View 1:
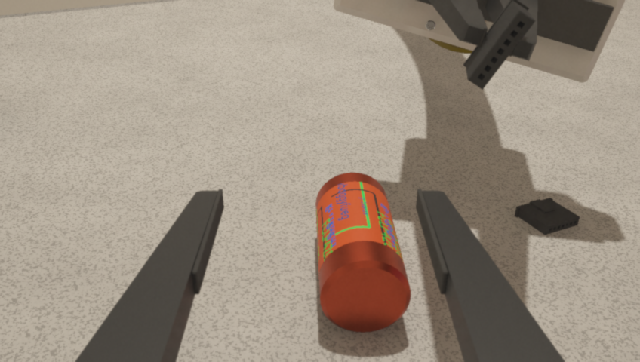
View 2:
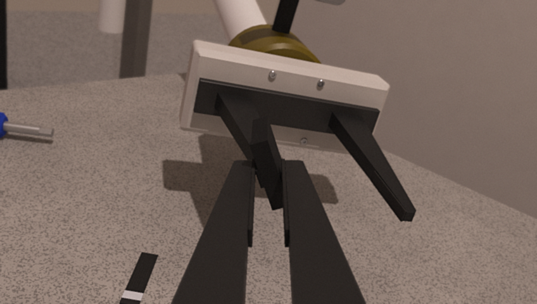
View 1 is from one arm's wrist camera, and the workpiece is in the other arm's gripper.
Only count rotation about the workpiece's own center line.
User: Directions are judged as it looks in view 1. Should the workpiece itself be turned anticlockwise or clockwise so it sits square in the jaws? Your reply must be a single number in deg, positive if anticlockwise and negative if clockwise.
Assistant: 16.6
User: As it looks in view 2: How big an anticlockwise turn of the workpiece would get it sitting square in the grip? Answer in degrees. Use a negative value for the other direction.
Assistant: -16.6
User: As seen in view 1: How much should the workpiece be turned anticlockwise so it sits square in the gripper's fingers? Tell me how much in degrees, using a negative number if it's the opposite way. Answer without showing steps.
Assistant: 16.6
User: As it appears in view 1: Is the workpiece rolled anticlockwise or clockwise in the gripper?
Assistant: clockwise
